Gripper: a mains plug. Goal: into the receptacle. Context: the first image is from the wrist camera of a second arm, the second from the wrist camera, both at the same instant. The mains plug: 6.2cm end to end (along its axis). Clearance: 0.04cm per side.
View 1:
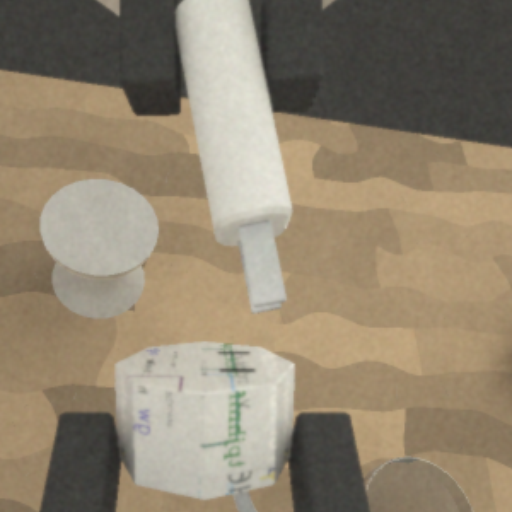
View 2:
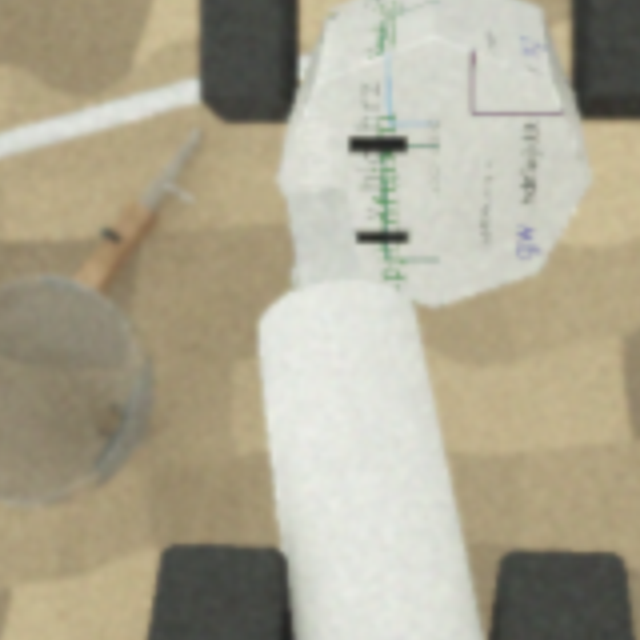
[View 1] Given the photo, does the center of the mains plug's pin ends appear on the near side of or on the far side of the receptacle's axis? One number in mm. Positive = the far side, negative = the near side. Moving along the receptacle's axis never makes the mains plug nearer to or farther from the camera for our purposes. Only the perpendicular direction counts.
-1

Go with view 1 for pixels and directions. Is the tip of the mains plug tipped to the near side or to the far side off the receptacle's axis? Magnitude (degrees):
near side, 16.1°

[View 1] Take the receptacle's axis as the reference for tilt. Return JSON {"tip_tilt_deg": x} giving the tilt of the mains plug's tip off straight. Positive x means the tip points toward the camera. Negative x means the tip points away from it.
{"tip_tilt_deg": 16.1}

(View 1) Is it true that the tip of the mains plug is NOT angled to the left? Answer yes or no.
yes

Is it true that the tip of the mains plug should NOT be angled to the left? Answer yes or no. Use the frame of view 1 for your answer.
no

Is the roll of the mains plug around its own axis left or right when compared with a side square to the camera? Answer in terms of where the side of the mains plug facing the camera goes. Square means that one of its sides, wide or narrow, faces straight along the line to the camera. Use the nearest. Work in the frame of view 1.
right

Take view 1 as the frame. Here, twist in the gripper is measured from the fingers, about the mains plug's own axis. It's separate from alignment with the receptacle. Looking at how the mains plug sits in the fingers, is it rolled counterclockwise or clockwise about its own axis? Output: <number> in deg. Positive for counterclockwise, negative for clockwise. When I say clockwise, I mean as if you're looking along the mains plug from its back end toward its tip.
-1.4
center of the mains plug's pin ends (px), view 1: (268, 308)
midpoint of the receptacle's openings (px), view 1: (235, 361)
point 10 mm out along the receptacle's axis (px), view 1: (236, 314)
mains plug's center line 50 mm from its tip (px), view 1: (222, 77)
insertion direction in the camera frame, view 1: [0.00, 0.98, 0.18]
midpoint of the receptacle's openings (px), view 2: (379, 192)
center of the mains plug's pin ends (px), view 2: (317, 231)
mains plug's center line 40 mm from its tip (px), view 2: (370, 559)
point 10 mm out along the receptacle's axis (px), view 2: (376, 238)
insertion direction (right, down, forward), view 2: [0.03, -0.60, 0.80]
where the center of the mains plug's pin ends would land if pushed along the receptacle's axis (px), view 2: (325, 177)
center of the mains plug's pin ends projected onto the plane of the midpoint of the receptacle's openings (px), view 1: (267, 363)

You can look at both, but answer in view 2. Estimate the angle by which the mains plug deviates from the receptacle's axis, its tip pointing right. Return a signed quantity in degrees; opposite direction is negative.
-12.6

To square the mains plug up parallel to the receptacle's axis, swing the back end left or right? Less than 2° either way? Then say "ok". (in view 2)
left
